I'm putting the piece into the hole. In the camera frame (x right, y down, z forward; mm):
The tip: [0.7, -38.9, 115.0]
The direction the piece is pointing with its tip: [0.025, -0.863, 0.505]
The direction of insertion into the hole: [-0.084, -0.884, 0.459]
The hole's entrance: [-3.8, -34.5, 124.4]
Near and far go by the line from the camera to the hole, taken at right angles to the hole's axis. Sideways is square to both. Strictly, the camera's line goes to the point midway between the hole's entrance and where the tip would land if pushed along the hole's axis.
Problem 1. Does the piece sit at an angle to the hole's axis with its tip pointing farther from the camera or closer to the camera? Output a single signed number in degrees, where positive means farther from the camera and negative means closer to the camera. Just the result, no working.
3
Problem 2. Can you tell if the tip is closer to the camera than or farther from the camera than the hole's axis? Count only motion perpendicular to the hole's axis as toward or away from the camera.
Closer
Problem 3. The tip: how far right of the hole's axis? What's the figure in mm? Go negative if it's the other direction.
5
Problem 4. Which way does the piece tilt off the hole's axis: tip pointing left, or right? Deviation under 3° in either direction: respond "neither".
Right
